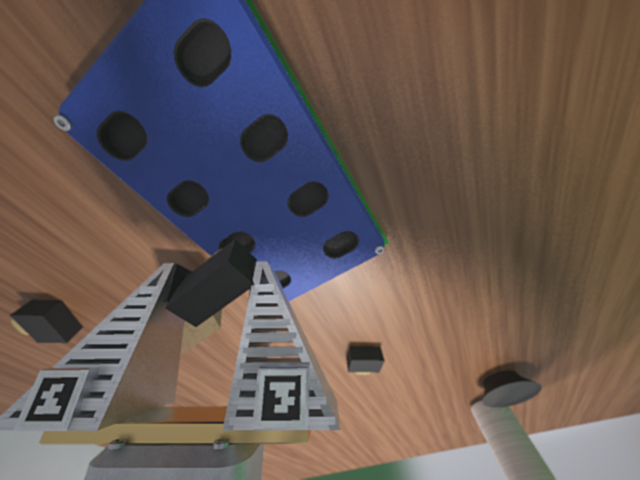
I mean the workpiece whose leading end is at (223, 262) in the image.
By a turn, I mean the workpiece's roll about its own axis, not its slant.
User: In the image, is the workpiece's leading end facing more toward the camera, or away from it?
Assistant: away
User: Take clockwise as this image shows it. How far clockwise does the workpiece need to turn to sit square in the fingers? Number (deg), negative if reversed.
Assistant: 32
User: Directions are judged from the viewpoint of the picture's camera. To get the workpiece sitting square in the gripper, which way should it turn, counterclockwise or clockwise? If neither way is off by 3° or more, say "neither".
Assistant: clockwise
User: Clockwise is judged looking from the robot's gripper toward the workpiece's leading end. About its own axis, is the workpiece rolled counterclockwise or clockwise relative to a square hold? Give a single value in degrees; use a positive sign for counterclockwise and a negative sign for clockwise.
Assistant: 32
